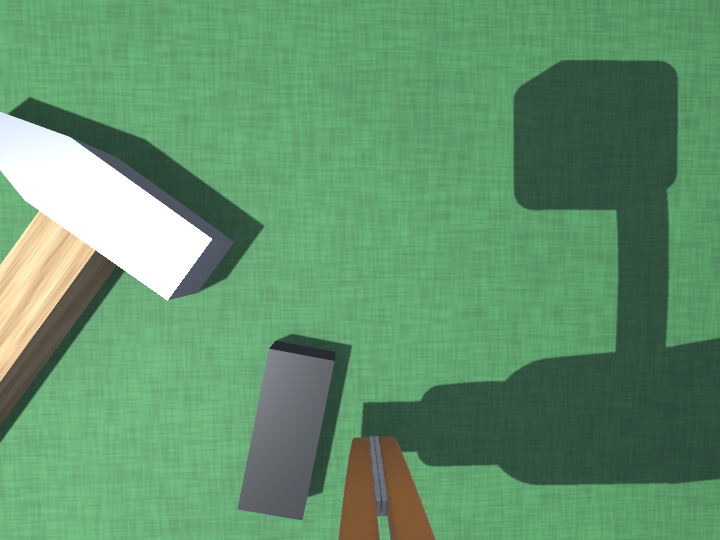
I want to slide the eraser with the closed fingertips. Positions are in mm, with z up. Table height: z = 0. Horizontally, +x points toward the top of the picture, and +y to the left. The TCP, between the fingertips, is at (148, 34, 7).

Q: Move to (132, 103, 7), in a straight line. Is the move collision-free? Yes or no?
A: No
